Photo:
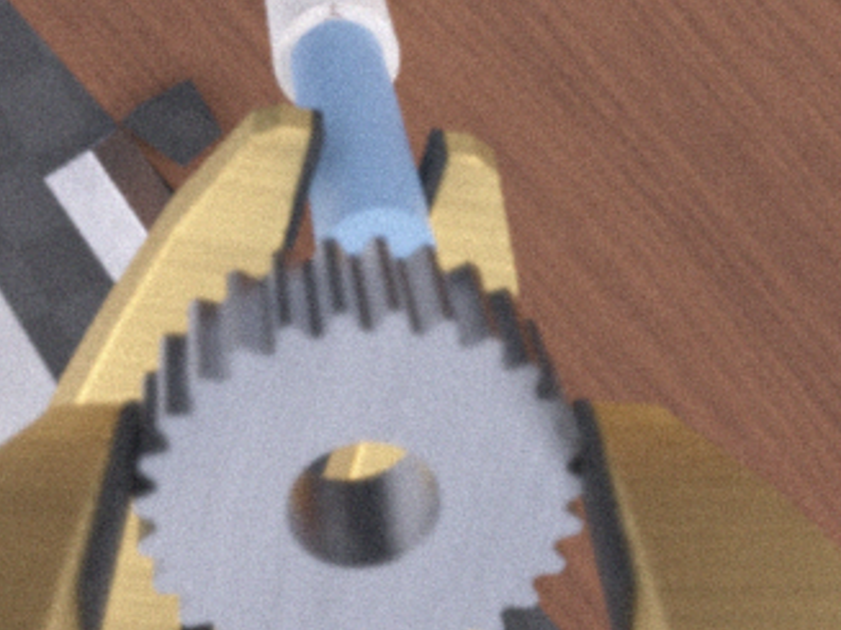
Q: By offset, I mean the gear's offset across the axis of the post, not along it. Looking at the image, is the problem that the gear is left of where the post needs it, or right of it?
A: It's left of it.
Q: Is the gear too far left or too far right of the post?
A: left
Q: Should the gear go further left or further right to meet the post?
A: right
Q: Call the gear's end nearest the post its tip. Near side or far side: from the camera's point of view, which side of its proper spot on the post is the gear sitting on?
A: Near side
